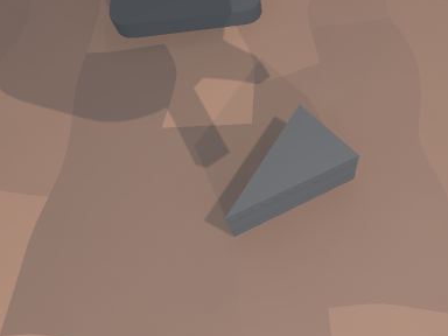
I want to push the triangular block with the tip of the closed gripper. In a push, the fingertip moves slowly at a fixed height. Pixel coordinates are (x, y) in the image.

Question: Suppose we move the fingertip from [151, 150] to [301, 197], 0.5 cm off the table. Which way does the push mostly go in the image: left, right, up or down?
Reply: right

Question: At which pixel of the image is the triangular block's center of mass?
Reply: [297, 168]

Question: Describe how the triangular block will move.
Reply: It slides, and turns counterclockwise by about 50° (seen from above).
